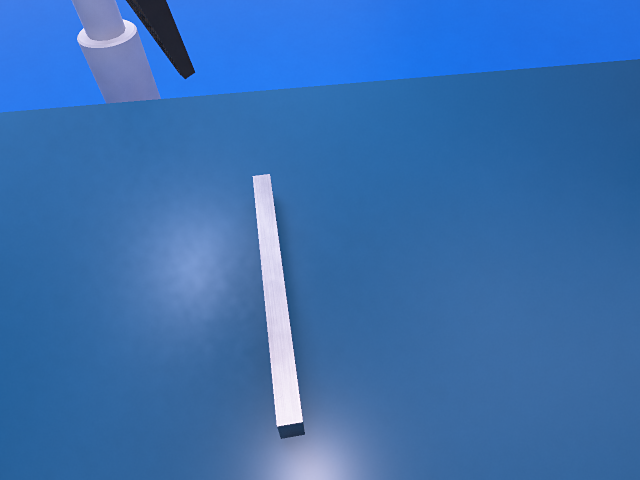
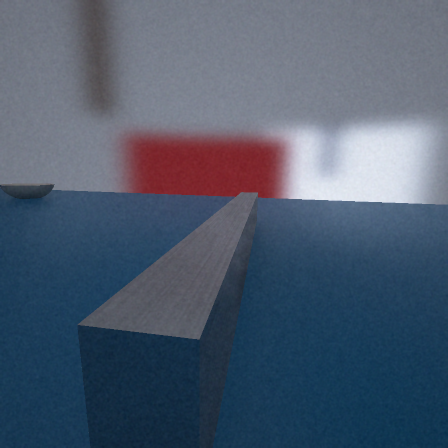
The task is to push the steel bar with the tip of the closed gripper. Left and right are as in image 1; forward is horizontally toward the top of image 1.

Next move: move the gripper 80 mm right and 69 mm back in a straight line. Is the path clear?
Yes.
